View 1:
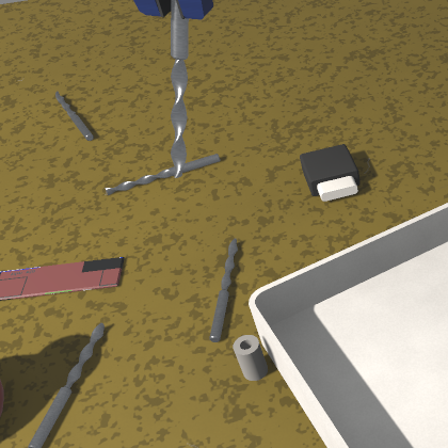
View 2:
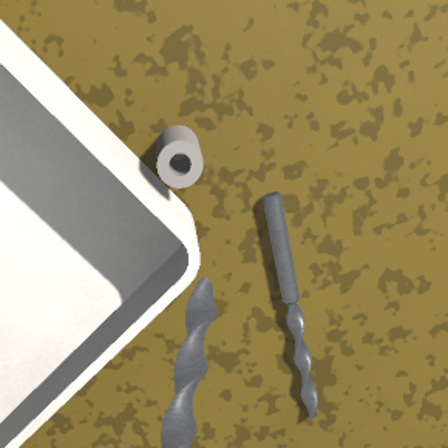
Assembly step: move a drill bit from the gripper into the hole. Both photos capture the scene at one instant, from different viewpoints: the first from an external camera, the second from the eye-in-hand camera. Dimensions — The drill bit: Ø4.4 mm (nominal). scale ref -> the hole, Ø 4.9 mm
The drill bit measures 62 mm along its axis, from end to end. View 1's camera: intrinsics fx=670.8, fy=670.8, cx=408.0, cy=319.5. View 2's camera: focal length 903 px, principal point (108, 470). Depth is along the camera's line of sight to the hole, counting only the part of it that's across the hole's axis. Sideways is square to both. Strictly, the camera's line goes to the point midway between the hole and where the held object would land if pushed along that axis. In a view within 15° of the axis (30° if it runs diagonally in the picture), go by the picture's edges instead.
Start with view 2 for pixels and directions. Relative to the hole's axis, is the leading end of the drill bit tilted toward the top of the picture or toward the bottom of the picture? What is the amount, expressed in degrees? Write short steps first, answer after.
Leading end at (206, 289)
20 mm back along its center line: (186, 390)
If it were straight, that would be at (216, 347)
The difference has a component of 48.2 px toward the bottom of the picture
At about 7.41 px/mm, that's 48.2 / 7.41 = 6.5 mm
Its rear end leans asin(6.5 / 20) = 19° that way, so its leading end points toward the top of the picture
Answer: 19 degrees up
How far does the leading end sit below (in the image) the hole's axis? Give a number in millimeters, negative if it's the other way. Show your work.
Leading end at (206, 289), hole at (180, 164)
Gap along the axis ≈ 83.3 mm
Pushed straight in, it lands at (182, 156)
Its miss has a component of 8.0 px toward the top of the picture
Scale that way ≈ 4.72 px/mm
Offset = 8.0 / 4.72 = 1.7 mm
Answer: -1.7
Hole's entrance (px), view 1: (246, 344)
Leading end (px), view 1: (178, 175)
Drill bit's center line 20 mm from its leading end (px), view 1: (178, 108)
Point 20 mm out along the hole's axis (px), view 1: (233, 311)
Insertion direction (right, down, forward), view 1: [0.05, 0.65, 0.76]
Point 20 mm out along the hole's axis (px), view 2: (183, 187)
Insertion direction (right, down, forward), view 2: [0.03, -0.52, 0.85]
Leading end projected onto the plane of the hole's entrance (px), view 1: (243, 347)
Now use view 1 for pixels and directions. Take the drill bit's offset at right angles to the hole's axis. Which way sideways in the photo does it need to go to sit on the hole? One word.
right
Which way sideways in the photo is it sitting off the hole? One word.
left
